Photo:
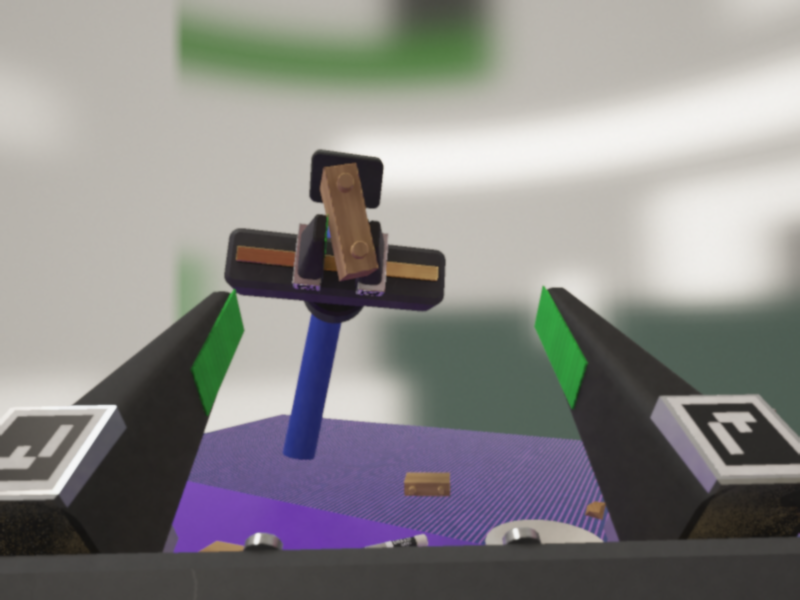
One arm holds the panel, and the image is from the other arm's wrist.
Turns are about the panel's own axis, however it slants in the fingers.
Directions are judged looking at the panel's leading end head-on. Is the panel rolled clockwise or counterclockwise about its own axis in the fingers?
counterclockwise
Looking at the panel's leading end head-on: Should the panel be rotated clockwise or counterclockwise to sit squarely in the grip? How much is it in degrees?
17° clockwise
